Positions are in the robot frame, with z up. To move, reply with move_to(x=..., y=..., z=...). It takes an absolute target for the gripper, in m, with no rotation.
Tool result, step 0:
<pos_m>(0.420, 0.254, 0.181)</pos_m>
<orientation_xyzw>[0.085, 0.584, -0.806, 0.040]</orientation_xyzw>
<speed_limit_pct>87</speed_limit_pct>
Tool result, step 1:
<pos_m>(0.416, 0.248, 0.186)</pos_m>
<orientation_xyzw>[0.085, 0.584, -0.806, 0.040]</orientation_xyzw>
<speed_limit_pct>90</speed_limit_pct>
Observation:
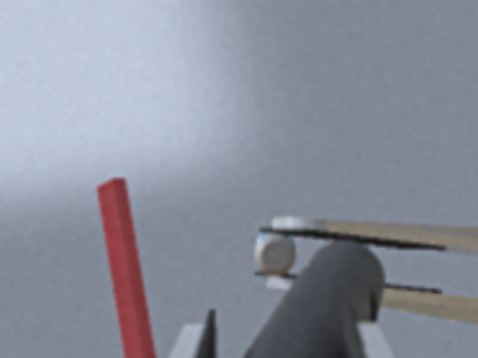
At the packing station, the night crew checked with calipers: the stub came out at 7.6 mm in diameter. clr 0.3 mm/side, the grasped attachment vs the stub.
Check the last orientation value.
[0.085, 0.584, -0.806, 0.040]
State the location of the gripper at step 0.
(0.420, 0.254, 0.181)
